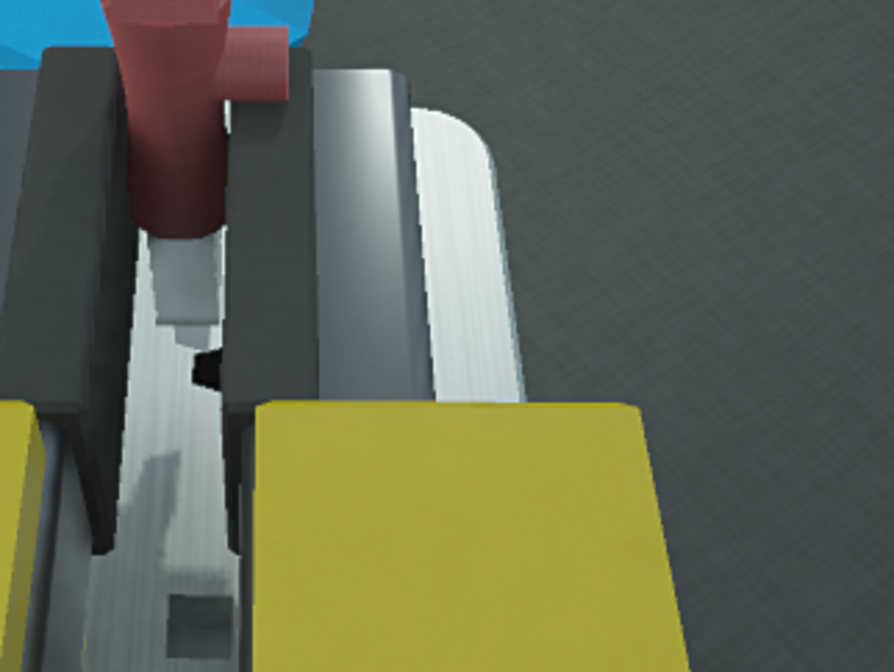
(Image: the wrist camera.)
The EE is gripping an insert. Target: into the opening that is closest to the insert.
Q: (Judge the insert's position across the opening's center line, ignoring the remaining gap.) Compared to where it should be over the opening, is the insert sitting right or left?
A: left

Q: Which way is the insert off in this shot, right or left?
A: It's off to the left.

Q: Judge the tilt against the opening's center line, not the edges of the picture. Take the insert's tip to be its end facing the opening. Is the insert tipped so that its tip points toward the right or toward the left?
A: Its tip points toward the right.

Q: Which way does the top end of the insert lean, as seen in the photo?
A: Left

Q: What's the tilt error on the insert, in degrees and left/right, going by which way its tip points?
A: 3° right

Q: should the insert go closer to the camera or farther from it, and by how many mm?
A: farther from the camera, 1.7 mm

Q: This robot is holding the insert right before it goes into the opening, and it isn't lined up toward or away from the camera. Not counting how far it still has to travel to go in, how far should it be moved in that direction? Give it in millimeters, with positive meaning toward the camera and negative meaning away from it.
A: -1.7 mm
